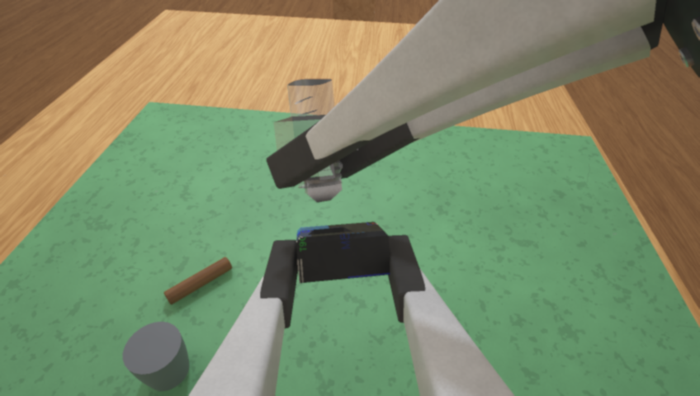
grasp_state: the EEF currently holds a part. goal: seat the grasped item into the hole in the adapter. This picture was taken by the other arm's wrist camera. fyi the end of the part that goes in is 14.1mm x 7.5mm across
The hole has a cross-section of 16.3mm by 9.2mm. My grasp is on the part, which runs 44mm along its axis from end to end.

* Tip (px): [322, 201]
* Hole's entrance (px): [329, 230]
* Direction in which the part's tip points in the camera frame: [0.10, 0.99, 0.13]
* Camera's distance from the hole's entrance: 15.0 cm
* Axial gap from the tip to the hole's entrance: 10 mm
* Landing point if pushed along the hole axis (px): [324, 227]
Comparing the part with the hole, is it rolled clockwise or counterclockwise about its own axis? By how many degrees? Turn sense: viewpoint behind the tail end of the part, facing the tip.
Counterclockwise, 22°
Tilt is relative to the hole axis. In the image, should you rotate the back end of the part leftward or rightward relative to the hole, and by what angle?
Rightward, 2°
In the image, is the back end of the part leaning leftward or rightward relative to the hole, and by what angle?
Leftward, 2°
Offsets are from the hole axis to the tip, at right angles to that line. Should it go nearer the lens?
Yes
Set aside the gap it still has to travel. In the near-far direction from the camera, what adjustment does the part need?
Move it nearer the camera.
